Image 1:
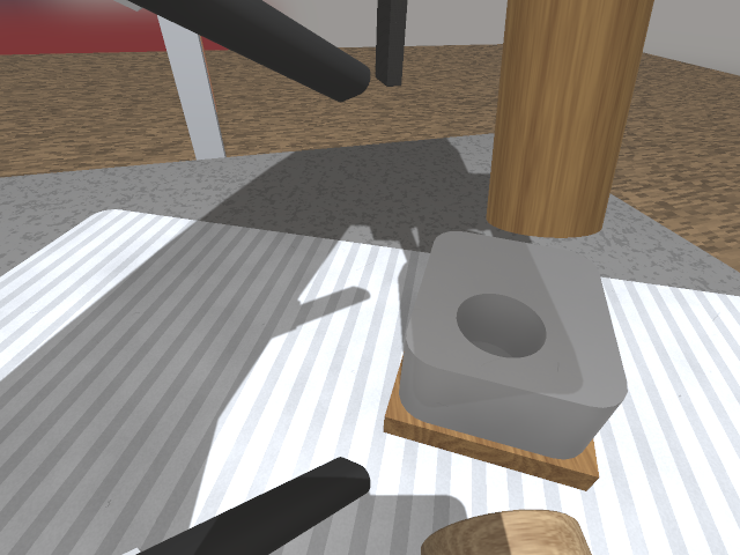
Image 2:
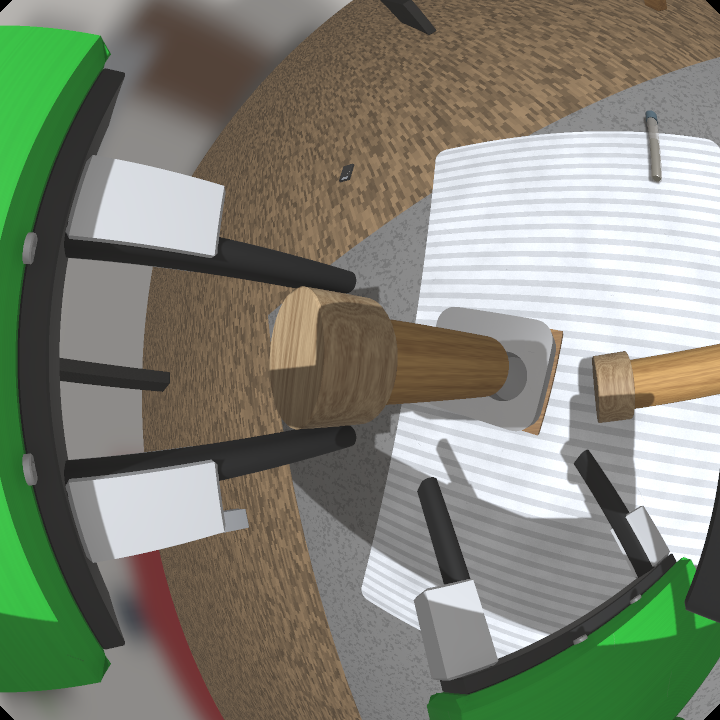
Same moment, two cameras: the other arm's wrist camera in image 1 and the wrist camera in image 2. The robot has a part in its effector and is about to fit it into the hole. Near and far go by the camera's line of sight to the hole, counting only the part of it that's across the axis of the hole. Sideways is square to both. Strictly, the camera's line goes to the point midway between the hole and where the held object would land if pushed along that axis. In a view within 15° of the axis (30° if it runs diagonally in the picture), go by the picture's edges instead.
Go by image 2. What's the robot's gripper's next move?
Tilt the part's rear end 15 degrees to the right and 3 degrees toward the top of the picture, pivoting on its tip. Shift the part 1 mm to the right and 2 mm toward the bottom of the picture. Then guide it straight in.
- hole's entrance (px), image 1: (500, 323)
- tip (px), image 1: (541, 220)
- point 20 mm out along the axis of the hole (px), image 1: (516, 276)
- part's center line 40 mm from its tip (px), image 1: (568, 50)
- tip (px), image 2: (482, 366)
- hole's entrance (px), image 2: (503, 376)
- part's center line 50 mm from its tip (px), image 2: (407, 362)
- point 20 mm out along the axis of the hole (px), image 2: (494, 373)
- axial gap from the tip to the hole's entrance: 39 mm
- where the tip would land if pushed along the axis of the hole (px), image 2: (501, 373)
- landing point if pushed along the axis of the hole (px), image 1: (505, 321)
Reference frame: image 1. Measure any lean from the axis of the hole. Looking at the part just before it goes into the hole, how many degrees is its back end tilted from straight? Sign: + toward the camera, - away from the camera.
-12°
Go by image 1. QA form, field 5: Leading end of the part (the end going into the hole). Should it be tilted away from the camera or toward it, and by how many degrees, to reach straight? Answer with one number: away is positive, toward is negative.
12°
